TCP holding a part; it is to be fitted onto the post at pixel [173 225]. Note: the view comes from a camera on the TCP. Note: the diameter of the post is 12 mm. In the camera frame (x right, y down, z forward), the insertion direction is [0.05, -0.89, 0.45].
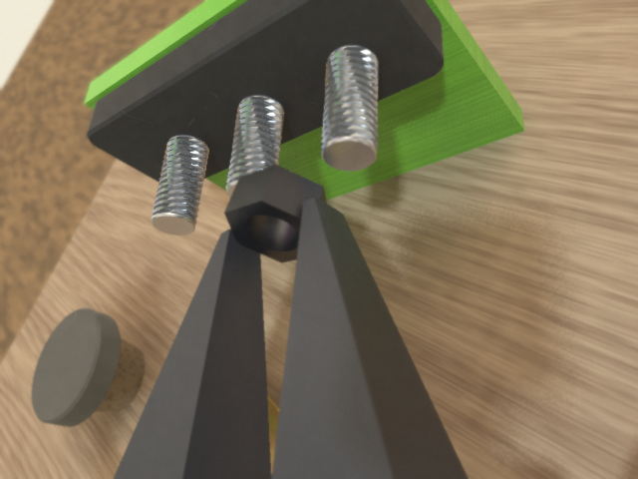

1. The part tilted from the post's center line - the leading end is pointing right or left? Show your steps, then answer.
Leading end at (285,197)
10 mm back along its center line: (272,233)
If it were straight, that would be at (281,237)
The difference has a component of 10.0 px left
At about 4.66 px/mm, that's 10.0 / 4.66 = 2.1 mm
Its back end leans asin(2.1 / 10) = 12° that way, so its leading end points right
So: Right
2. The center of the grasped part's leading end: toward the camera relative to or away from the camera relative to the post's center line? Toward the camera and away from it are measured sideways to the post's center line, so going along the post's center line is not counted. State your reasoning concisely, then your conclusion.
Leading end at (285,197), post at (173,225)
Gap along the axis ≈ 3.8 mm
Pushed straight on, it lands at (286,183)
Its miss has a component of 59.2 px toward the camera
Scale that way ≈ 1.98 px/mm
Offset = 59.2 / 1.98 = 29.9 mm
So: Toward
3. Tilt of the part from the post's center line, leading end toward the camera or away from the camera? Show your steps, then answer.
If it were straight, the part would be seen about 59° from end-on
It's seen about 54° from end-on
Its back end leans 59 - 54 = 5° toward the camera, so its leading end points away from the camera
So: Away
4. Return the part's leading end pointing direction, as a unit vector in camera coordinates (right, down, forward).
[0.24, -0.80, 0.55]
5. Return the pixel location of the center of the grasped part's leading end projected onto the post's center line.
(170,238)
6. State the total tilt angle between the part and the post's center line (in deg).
13 degrees
